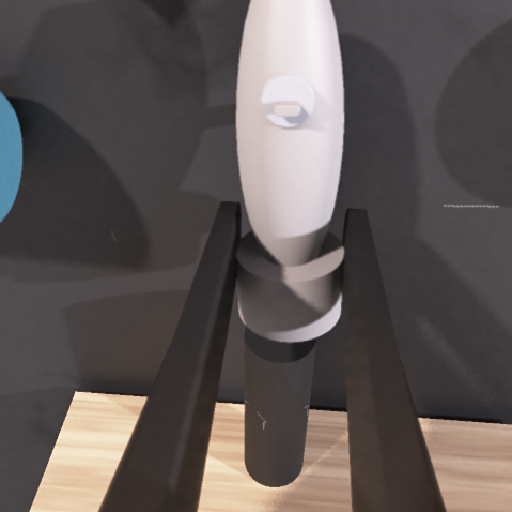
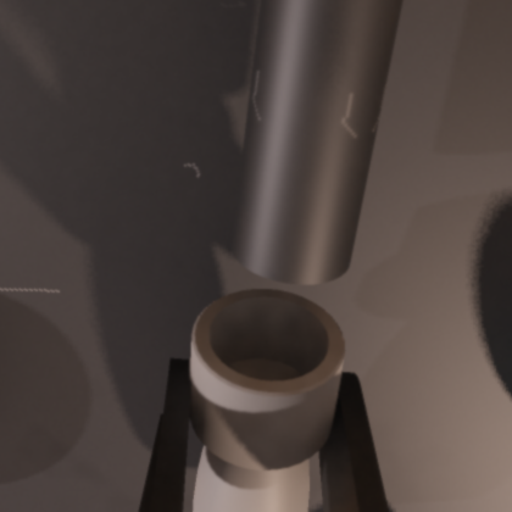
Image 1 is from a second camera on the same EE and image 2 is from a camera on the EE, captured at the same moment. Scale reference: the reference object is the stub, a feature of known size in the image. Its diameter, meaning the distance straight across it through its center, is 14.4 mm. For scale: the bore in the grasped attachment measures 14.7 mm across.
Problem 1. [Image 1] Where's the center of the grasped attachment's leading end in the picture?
(289, 308)
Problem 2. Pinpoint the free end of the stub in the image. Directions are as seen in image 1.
(280, 334)
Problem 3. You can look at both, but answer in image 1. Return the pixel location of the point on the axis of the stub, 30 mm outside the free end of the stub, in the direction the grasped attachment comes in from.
(287, 213)
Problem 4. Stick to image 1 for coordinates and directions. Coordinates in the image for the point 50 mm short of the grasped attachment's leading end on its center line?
(290, 31)
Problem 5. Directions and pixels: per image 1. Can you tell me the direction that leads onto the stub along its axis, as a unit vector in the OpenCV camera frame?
[-0.02, 0.79, 0.61]
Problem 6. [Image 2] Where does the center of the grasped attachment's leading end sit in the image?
(268, 336)
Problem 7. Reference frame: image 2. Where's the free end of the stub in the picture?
(290, 251)
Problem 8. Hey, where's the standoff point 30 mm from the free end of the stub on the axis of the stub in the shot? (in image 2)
(260, 441)
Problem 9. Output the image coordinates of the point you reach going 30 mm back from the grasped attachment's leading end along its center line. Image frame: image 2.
(251, 493)
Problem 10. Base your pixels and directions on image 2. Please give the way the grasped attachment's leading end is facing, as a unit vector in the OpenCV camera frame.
[0.06, -0.85, -0.53]
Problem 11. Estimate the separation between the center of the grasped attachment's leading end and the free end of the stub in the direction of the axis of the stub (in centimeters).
1.04 cm
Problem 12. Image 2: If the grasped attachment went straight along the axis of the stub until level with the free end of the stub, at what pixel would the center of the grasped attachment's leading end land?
(280, 263)
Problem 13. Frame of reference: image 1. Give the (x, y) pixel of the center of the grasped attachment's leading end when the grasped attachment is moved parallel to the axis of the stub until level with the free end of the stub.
(287, 346)
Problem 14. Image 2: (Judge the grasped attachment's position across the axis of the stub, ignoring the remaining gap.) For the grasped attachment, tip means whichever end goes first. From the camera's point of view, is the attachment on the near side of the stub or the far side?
The near side.
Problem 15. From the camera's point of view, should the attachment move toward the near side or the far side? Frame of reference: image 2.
Toward the far side.
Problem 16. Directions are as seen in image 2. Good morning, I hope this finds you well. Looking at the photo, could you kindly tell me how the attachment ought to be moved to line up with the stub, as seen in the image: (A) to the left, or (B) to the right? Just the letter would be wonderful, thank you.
B
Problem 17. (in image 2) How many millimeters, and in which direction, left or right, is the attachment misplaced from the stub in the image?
1.0 mm, left
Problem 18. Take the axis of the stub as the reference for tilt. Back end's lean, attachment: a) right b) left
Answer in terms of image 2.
a
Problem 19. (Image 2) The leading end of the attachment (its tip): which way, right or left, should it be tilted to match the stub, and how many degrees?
Right, 2°
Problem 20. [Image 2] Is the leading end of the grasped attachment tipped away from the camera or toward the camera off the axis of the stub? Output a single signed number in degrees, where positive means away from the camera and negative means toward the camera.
-7
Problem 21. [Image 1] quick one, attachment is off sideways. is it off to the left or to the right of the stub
to the right
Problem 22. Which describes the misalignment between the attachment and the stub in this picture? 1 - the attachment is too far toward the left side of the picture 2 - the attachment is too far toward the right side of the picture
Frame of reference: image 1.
2
